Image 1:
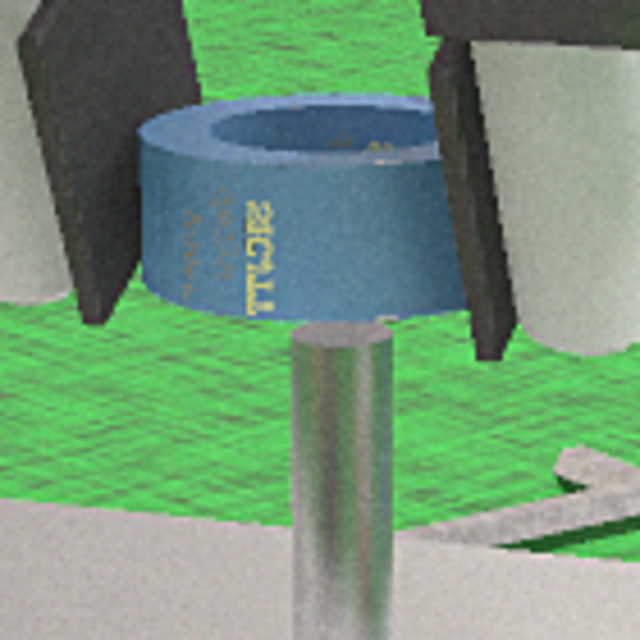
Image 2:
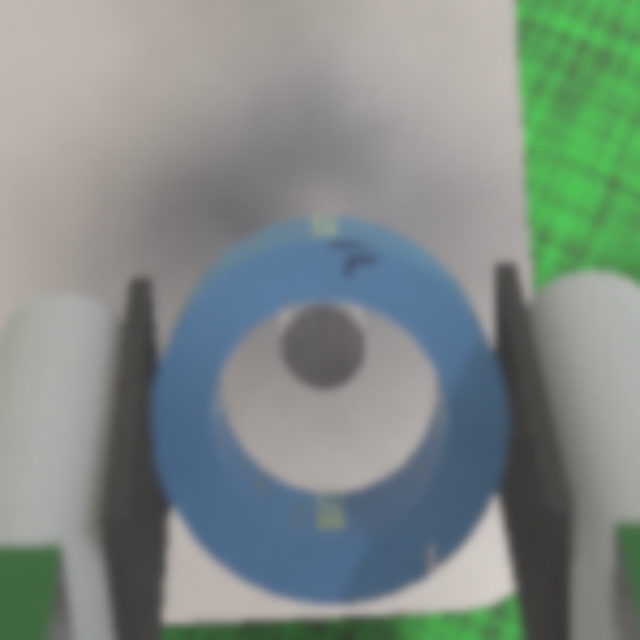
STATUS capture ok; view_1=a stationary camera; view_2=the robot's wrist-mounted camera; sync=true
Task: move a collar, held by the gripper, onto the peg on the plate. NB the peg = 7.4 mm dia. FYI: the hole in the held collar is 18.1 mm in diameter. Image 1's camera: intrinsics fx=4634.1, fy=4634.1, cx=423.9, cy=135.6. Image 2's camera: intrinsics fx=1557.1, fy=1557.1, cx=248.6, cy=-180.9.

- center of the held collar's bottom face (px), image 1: (336, 279)
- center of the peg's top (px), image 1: (341, 332)
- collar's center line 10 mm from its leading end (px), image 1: (334, 142)
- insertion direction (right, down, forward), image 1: [0.00, 0.97, 0.22]
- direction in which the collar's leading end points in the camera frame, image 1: [0.01, 0.98, 0.19]
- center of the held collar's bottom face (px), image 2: (328, 381)
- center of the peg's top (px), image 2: (323, 347)
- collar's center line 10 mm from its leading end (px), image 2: (328, 417)
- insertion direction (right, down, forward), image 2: [0.03, 0.05, 1.00]
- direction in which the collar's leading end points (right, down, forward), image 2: [0.05, 0.08, 1.00]
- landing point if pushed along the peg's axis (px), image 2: (327, 365)
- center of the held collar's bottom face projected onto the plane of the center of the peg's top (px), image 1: (336, 339)
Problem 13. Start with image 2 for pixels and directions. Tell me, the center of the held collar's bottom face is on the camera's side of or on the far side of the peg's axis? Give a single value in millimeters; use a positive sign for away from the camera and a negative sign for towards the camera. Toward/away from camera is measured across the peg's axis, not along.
1.6
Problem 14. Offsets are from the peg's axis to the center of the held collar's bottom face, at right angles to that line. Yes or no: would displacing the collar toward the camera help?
Yes
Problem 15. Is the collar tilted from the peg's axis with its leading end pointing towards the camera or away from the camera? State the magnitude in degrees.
away, 2 degrees
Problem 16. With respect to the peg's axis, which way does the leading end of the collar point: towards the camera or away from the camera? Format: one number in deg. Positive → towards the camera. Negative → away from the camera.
-2
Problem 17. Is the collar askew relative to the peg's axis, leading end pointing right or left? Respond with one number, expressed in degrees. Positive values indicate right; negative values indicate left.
1
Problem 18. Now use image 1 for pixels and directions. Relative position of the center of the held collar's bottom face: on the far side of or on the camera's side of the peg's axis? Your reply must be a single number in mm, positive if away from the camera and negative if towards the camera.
-1.6
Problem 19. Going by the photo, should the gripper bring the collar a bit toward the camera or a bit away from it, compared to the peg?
A bit away from the camera, 1.6 mm.
